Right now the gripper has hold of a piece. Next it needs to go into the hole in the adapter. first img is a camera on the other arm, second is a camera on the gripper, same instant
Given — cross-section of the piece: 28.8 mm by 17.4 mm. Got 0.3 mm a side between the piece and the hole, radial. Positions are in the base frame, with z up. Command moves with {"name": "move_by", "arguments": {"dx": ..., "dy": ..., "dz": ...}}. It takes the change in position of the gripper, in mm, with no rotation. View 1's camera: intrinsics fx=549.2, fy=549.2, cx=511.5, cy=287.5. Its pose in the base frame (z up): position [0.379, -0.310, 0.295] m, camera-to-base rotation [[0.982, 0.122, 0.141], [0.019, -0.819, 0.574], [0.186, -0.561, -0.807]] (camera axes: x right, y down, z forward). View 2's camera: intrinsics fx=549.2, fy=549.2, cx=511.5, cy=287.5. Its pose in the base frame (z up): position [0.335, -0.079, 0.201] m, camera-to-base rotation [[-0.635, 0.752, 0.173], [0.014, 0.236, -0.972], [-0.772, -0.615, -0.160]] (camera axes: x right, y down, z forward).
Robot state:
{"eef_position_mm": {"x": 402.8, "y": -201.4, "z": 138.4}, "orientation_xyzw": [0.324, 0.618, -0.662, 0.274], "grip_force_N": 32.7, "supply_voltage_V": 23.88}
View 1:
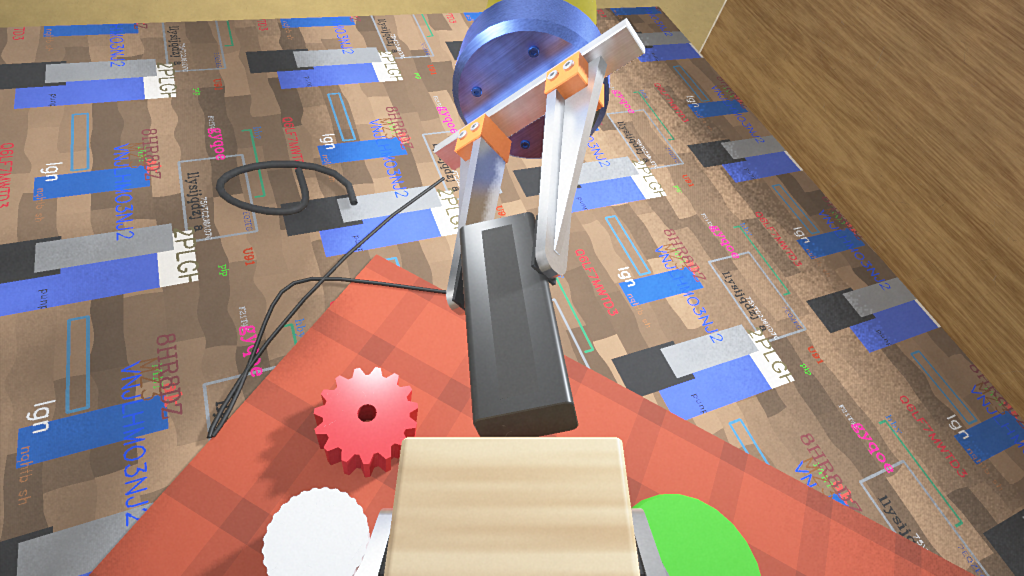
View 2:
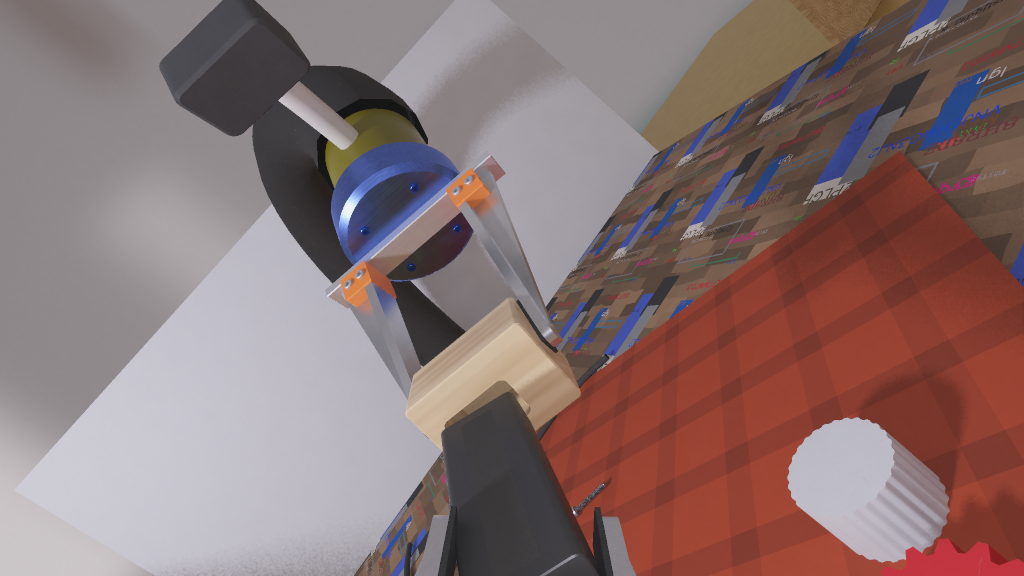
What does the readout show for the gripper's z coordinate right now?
138.4

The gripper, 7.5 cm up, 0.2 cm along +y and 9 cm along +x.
{"name": "move_by", "arguments": {"dx": 90.0, "dy": 2.0, "dz": 75.0}}
